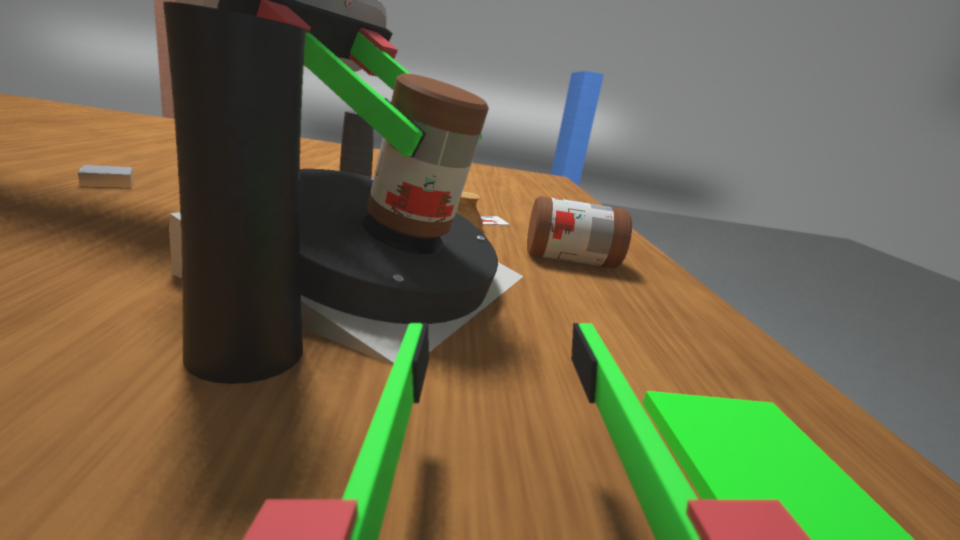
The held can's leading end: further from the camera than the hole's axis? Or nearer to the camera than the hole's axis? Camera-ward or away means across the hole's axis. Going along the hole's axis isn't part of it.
nearer
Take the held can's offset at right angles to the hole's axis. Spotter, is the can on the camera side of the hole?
Yes
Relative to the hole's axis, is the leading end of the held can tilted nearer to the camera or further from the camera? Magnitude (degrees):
further, 1 degree
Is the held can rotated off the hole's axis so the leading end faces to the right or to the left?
right
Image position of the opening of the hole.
(403, 232)
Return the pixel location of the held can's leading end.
(409, 219)
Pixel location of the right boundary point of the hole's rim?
(443, 245)
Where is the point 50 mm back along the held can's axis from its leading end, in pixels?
(432, 134)
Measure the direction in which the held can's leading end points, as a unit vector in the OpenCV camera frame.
[-0.31, 0.84, 0.44]
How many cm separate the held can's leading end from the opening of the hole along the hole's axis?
1.2 cm
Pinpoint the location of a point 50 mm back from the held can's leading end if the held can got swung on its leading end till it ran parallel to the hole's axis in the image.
(436, 135)
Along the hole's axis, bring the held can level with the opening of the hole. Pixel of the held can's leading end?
(403, 236)
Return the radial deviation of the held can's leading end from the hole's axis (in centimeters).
0.6 cm
